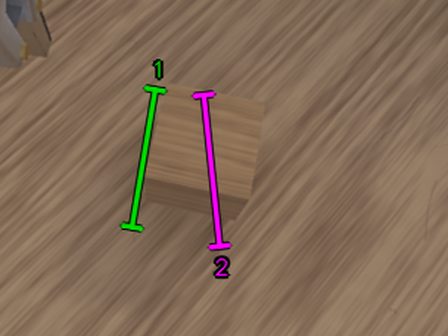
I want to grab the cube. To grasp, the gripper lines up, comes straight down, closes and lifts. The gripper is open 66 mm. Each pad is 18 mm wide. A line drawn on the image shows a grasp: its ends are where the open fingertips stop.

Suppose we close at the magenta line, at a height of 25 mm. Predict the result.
It's held firmly, and lifts cleanly.
